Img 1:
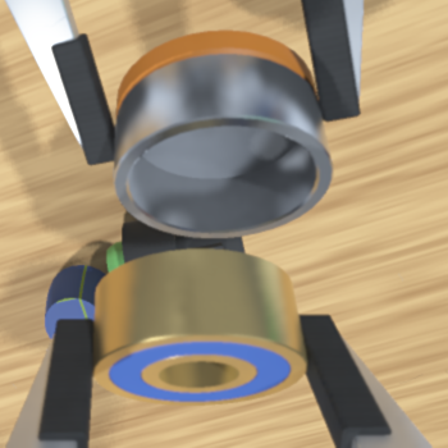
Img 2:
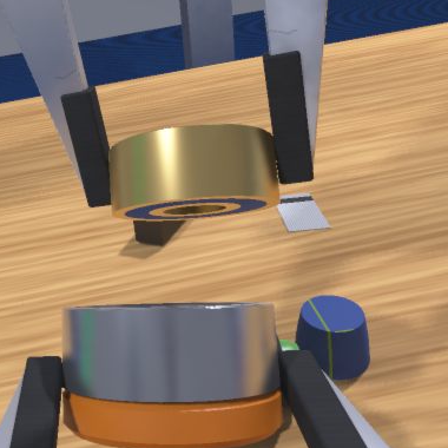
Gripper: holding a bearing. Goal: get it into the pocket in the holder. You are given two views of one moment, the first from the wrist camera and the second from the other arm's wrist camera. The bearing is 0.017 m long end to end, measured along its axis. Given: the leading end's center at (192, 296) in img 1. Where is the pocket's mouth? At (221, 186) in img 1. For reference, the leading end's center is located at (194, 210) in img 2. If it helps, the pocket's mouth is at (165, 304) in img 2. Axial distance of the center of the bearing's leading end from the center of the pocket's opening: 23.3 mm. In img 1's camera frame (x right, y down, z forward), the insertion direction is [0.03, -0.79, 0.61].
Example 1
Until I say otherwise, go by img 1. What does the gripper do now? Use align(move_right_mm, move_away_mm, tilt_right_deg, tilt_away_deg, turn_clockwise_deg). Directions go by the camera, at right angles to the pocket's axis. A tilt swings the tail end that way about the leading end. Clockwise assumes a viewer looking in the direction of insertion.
align(7.8, -7.0, -1, 1, 0)

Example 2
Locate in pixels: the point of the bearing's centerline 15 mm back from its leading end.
(198, 367)

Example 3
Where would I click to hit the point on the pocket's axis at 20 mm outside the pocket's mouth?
(228, 266)

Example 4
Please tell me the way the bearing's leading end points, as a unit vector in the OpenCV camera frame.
[0.01, -0.78, 0.63]

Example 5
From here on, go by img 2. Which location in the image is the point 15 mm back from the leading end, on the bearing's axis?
(189, 152)

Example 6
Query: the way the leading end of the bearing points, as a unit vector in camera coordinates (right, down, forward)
[0.05, 0.98, -0.18]

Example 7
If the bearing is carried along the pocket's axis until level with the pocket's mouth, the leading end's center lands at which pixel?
(199, 303)

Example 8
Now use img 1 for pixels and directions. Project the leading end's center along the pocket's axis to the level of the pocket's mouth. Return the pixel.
(188, 204)

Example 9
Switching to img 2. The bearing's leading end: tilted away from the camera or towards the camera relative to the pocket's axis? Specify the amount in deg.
away, 1 degree

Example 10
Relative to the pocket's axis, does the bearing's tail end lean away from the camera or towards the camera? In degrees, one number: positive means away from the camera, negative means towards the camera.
-1
